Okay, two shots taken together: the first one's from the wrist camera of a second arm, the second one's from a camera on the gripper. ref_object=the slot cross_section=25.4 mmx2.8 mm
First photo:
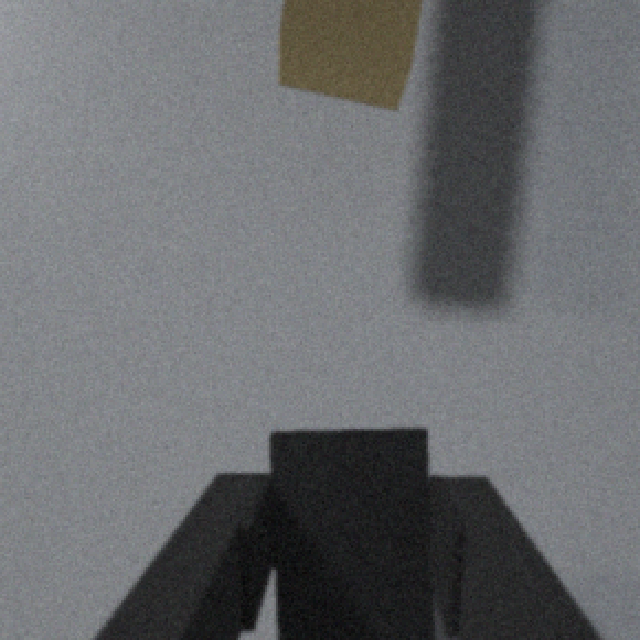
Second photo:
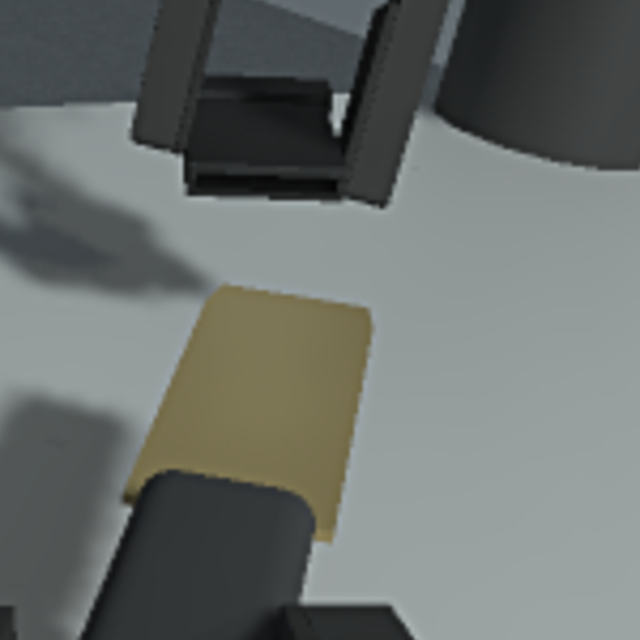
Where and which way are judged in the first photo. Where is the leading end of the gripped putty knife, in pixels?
(338, 97)
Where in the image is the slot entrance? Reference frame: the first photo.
(347, 430)
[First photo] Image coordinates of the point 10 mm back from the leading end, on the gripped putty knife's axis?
(347, 41)
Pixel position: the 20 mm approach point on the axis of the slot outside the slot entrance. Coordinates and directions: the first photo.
(343, 320)
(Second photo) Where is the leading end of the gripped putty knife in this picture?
(294, 297)
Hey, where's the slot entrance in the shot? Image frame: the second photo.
(266, 183)
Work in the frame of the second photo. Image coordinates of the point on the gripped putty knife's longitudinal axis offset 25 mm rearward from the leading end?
(272, 368)
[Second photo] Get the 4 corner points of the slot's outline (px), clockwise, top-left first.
(195, 172), (338, 178), (336, 194), (194, 188)
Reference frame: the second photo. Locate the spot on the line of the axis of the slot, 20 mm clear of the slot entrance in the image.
(274, 222)
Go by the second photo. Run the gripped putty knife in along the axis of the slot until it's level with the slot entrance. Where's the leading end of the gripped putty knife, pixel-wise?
(267, 168)
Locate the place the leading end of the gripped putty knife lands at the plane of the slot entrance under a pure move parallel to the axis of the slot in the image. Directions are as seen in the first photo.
(351, 429)
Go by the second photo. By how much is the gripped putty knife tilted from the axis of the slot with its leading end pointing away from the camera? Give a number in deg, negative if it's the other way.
3.3
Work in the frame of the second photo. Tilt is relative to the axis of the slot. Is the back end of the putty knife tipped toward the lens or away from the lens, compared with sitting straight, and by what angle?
Toward the lens, 3.3°
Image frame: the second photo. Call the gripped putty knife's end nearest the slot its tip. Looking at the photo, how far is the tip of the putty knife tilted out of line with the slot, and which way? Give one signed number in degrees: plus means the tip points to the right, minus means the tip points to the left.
10.8°
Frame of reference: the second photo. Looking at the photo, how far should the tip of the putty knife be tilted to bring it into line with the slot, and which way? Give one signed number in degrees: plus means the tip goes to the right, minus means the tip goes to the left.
-10.8°
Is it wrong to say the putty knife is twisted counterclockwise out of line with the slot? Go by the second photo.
Yes
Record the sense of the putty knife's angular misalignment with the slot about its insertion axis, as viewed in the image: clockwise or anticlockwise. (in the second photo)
clockwise
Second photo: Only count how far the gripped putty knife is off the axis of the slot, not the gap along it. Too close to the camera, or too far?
Too close.
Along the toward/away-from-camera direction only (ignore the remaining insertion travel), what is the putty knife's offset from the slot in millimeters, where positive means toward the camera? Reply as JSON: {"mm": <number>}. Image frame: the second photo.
{"mm": 2.6}
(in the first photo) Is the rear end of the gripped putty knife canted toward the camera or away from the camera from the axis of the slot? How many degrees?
2.4 degrees away
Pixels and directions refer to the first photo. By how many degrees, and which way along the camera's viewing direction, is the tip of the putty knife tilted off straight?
2.4° toward the camera
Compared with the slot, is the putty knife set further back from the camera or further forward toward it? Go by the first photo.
Further forward
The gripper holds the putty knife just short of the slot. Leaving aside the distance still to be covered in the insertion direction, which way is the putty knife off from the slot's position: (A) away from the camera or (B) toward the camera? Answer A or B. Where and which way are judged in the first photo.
B
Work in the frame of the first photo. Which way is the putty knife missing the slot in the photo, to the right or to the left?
It's missing it to the right.
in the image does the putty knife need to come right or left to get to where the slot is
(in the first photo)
left
